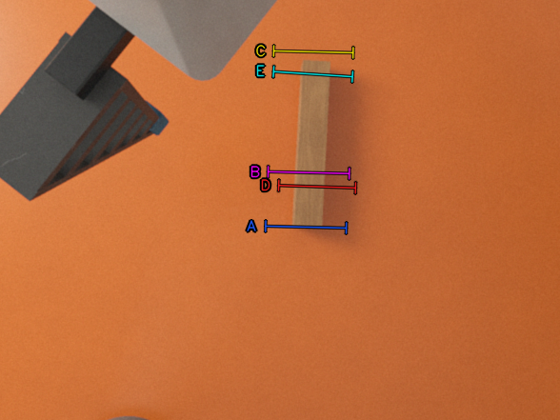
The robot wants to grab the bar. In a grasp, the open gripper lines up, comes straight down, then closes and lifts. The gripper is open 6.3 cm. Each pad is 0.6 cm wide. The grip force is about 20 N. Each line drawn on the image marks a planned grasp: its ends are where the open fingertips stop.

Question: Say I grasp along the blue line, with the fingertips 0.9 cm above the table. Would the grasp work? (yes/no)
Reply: yes
